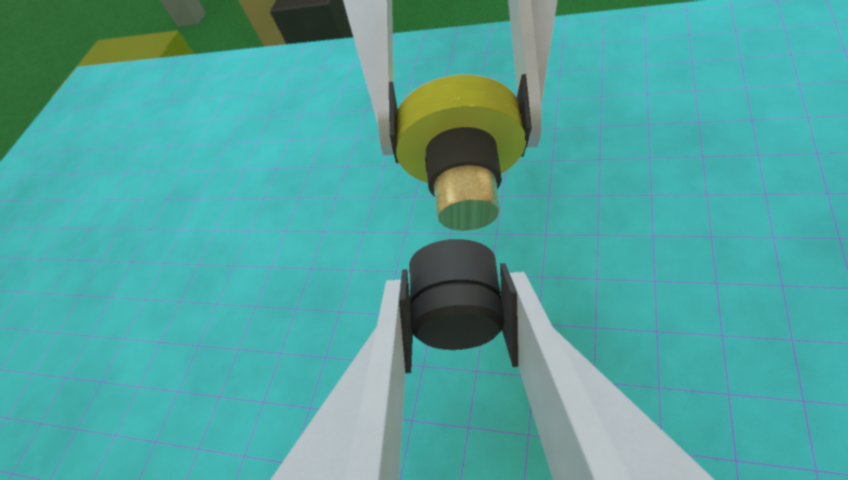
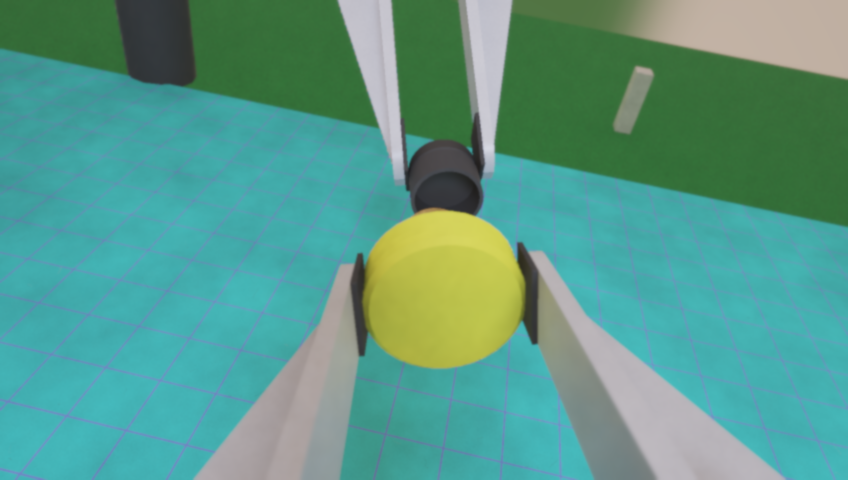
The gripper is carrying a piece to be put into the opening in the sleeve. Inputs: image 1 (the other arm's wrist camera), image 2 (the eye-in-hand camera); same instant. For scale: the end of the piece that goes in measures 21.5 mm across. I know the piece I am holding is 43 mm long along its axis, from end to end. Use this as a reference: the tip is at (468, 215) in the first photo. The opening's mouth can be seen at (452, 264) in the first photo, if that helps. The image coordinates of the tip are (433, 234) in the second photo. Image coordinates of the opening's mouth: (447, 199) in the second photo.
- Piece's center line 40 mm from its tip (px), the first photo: (457, 123)
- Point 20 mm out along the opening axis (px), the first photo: (448, 214)
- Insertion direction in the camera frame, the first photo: [0.04, 0.81, -0.58]
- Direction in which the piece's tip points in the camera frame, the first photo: [0.06, 0.88, -0.47]
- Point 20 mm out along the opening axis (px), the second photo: (452, 231)
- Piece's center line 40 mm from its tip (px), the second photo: (444, 304)
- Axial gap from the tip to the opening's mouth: 1.9 cm
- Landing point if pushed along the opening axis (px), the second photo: (429, 203)
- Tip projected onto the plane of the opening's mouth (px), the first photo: (473, 264)
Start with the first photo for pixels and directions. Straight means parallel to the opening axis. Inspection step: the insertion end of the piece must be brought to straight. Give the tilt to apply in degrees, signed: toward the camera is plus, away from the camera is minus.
7°
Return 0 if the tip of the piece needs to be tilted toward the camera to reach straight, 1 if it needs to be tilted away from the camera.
0
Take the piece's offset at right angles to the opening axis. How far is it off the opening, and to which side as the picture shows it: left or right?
7 mm to the right
